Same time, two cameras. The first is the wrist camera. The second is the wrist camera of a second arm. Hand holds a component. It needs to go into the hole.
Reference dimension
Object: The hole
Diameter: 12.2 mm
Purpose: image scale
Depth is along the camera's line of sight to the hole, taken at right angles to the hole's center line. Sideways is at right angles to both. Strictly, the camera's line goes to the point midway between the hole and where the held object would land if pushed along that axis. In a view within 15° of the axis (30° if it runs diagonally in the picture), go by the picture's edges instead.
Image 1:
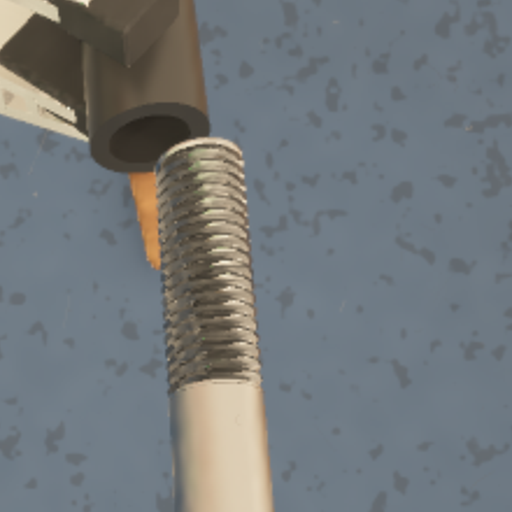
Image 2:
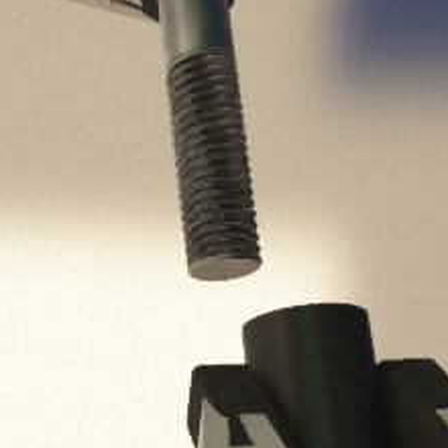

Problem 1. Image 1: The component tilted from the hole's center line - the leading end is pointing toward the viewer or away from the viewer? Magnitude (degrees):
1° away

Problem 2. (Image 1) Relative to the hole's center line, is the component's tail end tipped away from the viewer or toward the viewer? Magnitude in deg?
1° toward

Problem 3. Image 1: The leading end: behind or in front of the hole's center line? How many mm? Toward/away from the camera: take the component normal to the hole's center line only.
9 mm in front

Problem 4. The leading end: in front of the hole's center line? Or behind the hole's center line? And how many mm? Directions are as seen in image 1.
9 mm in front

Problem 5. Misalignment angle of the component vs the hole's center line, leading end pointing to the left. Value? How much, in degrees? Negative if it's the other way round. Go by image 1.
-2
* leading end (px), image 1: (197, 161)
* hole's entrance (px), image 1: (149, 140)
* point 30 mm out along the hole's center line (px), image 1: (167, 315)
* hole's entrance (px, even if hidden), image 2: (303, 323)
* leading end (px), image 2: (224, 270)
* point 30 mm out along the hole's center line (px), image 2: (278, 143)
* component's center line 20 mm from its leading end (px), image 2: (211, 155)
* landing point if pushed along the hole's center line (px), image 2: (232, 336)
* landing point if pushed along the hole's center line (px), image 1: (190, 95)
